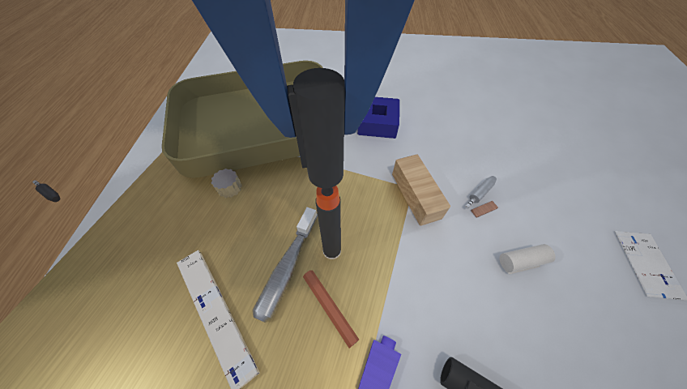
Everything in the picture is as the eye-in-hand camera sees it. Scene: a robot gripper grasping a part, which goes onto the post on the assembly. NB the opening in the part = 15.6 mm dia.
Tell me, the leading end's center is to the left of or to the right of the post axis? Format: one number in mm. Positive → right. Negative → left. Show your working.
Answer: Leading end at (325, 174), post at (326, 184)
Gap along the axis ≈ 10.1 mm
Pushed straight on, it lands at (326, 184)
Its miss has a component of 0.0 px left
Scale that way ≈ 1.78 px/mm
Offset = 0.0 / 1.78 = 0.0 mm
Final answer: 0.0
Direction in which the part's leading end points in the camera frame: [-0.01, 0.55, 0.84]
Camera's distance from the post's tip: 15.2 cm
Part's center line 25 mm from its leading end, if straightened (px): (323, 141)
